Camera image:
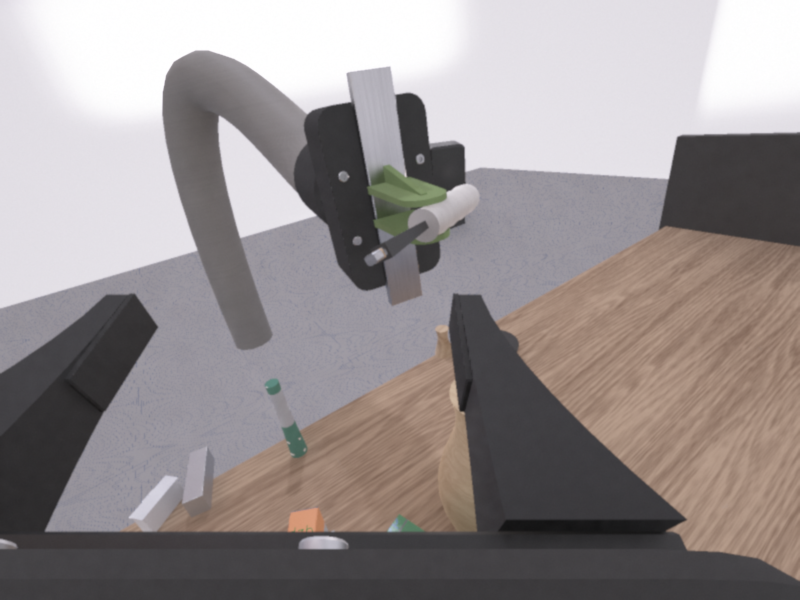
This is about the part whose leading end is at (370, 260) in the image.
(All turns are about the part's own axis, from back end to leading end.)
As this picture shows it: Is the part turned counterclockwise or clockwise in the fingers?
Counterclockwise

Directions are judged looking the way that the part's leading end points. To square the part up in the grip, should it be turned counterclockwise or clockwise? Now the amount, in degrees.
25° counterclockwise

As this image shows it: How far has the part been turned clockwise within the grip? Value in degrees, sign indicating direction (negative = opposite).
-25
